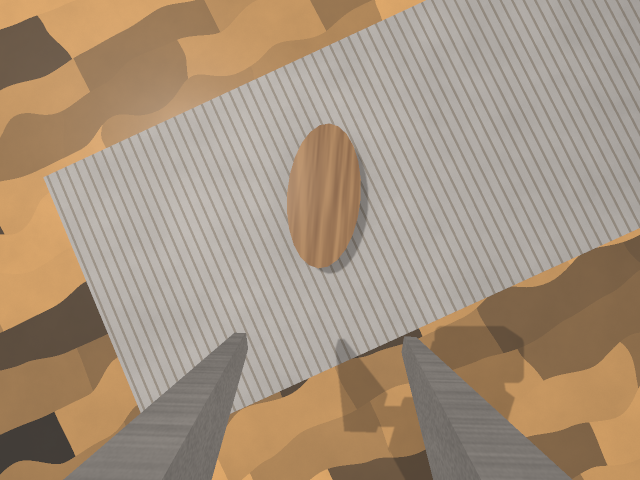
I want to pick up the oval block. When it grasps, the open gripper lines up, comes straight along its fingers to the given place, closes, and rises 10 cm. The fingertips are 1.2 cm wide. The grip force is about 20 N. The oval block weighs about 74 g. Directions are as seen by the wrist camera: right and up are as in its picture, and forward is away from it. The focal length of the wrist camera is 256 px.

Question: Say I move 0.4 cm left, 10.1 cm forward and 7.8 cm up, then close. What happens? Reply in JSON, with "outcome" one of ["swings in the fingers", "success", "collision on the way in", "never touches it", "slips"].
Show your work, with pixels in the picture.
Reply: Open fingertips: (275, 208) and (361, 209)
Their height above the table: 1.4 cm
Way in: clear.
The fingers overlap it by 0.9 cm from their tips.
Width at the pads: 6.3 cm
Once gripped, the pads press on it about 5° from head-on.
Weight: about 74 g
Center of mass: (323, 197)
The pads can hold that.
Answer: {"outcome": "success"}

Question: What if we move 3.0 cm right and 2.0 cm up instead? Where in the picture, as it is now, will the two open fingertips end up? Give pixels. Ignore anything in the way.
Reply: (307, 300) and (464, 303)

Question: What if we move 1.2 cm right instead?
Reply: (270, 340) and (426, 344)

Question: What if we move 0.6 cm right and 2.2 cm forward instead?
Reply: (268, 325) and (401, 328)

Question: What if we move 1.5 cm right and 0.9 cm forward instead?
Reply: (279, 333) and (425, 337)

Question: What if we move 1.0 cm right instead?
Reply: (267, 340) and (423, 344)

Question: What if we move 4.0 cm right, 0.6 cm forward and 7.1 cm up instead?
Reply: (327, 198) and (477, 200)

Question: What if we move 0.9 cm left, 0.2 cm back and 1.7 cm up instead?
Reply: (226, 306) and (384, 309)

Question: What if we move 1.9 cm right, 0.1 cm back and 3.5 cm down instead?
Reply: (284, 410) and (442, 415)
